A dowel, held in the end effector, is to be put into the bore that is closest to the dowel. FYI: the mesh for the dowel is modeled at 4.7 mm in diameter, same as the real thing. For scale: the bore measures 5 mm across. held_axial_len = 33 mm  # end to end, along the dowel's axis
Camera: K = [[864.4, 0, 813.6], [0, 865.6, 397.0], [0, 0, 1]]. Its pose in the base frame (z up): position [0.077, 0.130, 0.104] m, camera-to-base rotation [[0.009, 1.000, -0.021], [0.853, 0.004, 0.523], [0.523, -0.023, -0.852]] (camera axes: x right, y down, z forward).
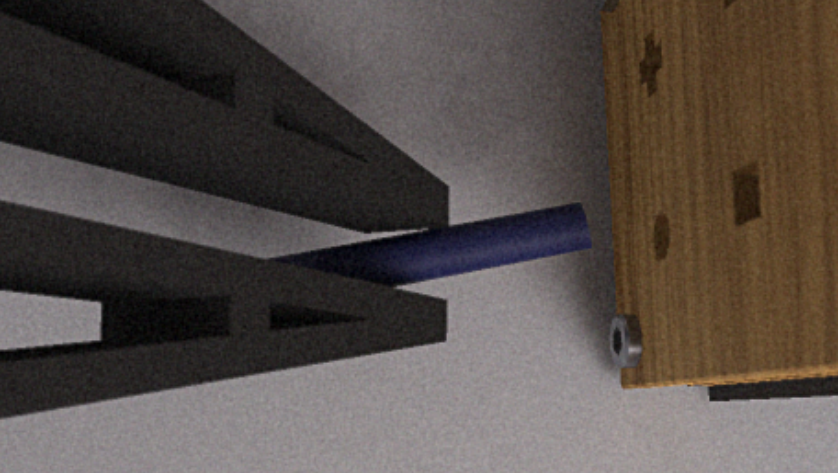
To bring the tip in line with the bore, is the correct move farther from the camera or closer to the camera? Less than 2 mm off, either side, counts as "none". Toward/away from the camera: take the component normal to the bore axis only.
none
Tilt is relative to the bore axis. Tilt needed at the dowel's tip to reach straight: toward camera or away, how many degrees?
Away, 11°
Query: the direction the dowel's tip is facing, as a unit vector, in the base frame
[-0.25, 0.94, 0.23]
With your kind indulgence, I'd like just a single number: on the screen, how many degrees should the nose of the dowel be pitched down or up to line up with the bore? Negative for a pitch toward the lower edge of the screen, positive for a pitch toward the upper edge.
-14°
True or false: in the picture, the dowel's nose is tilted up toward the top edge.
True
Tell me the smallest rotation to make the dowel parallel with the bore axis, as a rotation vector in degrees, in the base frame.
[-14, -1, -11]
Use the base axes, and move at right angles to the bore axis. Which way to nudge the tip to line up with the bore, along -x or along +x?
+x
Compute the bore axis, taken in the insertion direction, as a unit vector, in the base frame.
[-0.05, 1.00, 0.00]
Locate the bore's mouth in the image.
x=660, y=236
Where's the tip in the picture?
x=585, y=225
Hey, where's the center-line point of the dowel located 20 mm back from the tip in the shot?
x=375, y=265
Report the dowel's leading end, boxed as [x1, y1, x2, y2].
[579, 202, 591, 248]
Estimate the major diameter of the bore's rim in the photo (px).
47 px
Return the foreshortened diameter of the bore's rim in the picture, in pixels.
17 px
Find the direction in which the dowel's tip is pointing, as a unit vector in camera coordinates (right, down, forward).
[0.92, -0.25, 0.30]
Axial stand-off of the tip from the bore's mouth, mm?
7.9 mm
